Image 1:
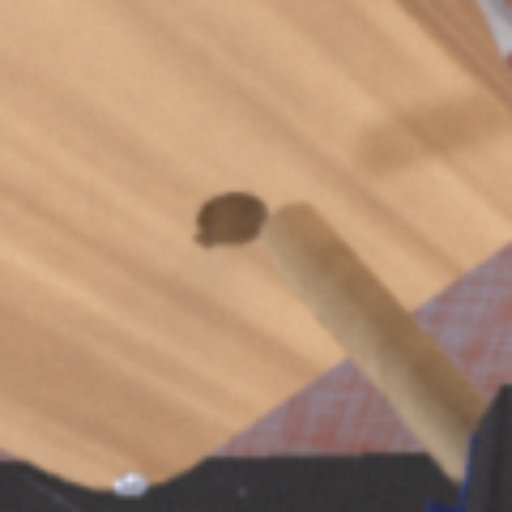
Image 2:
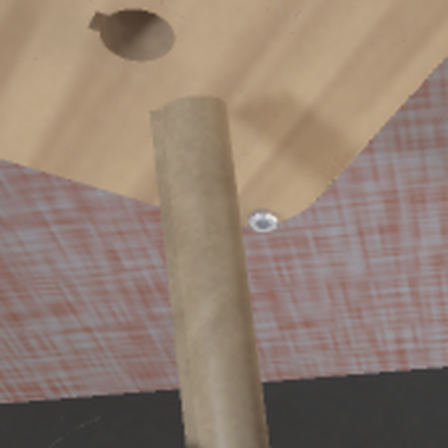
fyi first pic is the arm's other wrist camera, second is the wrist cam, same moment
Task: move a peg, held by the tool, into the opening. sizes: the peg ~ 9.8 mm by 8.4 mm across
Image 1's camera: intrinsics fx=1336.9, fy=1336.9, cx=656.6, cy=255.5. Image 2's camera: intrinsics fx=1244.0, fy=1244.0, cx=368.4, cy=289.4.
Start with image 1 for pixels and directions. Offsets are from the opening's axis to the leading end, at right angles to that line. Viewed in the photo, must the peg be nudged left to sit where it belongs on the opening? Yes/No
Yes
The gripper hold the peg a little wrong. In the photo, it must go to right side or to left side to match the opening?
Left side
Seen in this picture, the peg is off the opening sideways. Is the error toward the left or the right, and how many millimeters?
Toward the right, 7 mm
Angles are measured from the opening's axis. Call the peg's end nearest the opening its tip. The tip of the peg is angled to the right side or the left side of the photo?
It is angled to the left side.
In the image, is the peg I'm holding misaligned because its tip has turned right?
No
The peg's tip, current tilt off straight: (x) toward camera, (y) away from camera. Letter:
x
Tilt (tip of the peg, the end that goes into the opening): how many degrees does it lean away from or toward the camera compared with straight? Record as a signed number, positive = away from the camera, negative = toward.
-2.7°
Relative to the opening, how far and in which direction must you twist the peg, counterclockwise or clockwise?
Twist it 30.5° clockwise.
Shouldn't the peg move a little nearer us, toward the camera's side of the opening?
No
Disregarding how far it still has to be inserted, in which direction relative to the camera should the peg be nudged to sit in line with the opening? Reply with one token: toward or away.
away
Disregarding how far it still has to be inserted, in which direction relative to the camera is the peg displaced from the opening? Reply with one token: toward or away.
toward
